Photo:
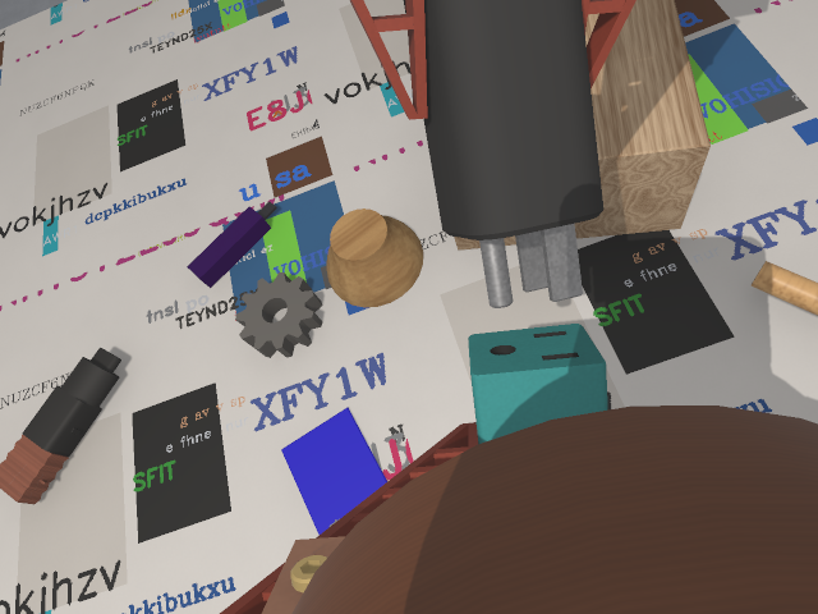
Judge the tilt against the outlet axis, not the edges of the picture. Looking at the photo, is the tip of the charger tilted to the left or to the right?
To the right.

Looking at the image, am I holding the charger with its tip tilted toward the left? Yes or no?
No

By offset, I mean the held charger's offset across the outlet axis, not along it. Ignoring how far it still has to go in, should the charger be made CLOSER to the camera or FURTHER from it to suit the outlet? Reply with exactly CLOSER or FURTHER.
FURTHER

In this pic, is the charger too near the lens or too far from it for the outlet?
Too near

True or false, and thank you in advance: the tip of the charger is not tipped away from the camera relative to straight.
True

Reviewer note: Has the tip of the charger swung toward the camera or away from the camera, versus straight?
The tip has swung 4.2° toward the camera.
